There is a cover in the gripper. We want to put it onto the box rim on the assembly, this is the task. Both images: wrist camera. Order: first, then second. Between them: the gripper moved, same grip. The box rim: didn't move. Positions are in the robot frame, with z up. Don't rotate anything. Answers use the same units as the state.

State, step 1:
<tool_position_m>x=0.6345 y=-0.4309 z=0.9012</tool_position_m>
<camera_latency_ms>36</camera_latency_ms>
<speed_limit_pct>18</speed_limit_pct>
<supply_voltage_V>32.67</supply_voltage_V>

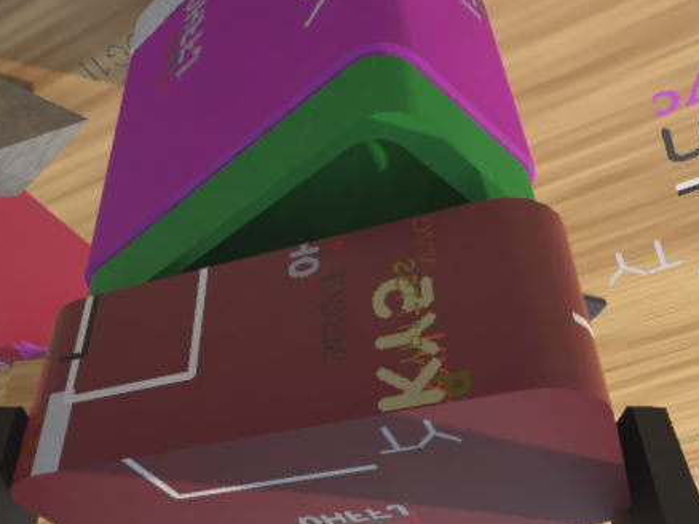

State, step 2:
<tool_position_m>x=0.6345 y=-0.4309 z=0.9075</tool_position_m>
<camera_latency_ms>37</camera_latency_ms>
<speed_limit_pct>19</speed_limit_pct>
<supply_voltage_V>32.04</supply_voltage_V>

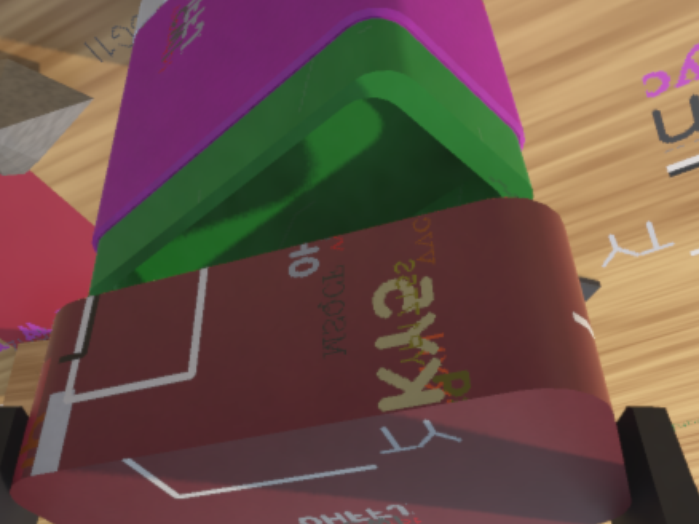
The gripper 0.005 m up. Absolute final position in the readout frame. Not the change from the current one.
x=0.6345 y=-0.4309 z=0.9125

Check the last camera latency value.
37 ms

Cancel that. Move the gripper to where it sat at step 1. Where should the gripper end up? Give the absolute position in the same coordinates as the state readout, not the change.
x=0.6345 y=-0.4309 z=0.9012

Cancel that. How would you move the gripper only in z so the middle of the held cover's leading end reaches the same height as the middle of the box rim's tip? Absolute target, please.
x=0.6345 y=-0.4309 z=0.8977
